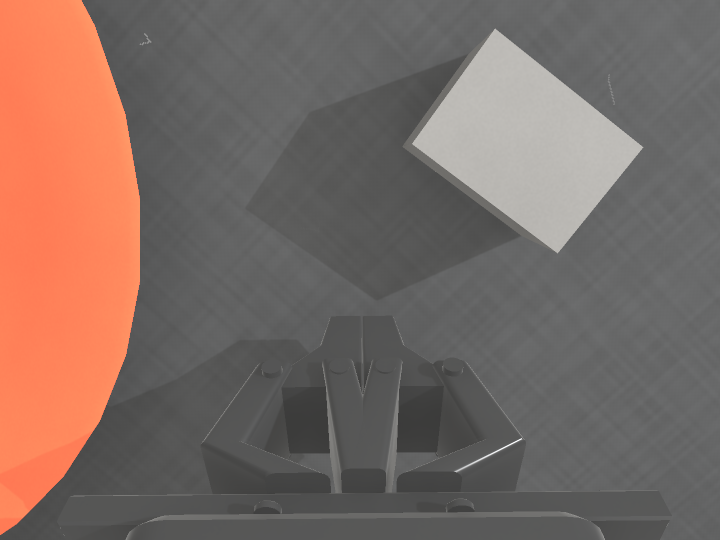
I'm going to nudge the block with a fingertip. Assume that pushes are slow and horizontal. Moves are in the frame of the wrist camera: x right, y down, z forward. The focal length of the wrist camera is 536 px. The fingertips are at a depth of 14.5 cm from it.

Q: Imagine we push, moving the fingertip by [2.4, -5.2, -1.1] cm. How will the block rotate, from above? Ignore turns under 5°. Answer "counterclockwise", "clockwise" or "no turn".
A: clockwise
